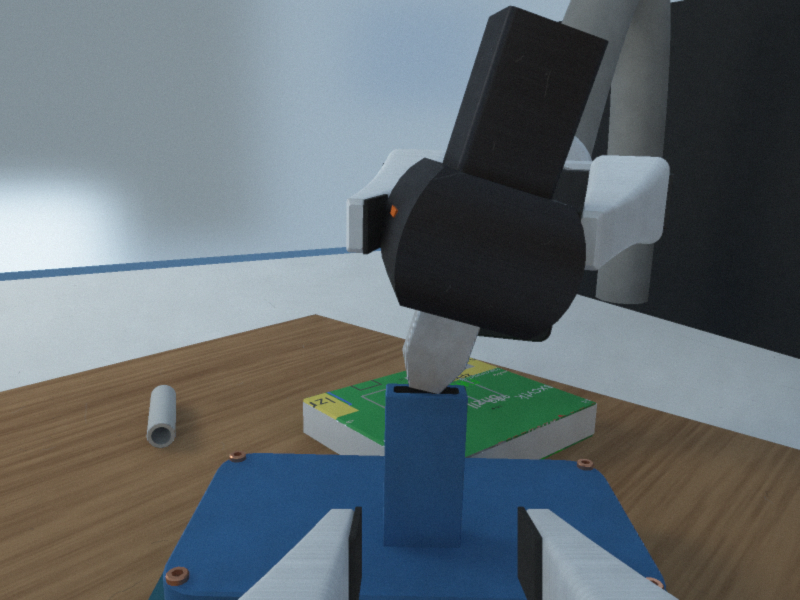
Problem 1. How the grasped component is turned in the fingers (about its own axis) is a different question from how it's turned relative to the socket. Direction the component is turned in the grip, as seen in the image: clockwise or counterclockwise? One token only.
counterclockwise
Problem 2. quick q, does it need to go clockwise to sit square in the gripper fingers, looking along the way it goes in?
yes
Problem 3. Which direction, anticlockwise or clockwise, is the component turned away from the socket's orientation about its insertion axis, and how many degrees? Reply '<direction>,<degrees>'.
anticlockwise,7
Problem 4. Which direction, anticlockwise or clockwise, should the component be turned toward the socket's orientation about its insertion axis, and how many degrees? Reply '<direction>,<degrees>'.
clockwise,7
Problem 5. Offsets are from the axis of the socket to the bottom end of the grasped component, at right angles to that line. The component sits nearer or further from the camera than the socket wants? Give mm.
Nearer, 2.7 mm.
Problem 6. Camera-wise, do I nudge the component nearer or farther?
farther
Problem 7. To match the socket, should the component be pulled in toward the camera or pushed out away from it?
Pushed out
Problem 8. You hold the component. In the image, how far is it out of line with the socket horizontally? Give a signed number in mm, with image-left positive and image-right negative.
+0.7 mm
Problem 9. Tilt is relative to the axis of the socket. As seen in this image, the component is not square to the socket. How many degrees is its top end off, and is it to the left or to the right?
16 degrees, to the right
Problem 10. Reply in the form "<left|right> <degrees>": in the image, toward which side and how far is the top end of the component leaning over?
right 16
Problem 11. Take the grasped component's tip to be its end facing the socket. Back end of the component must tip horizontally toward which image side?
Left
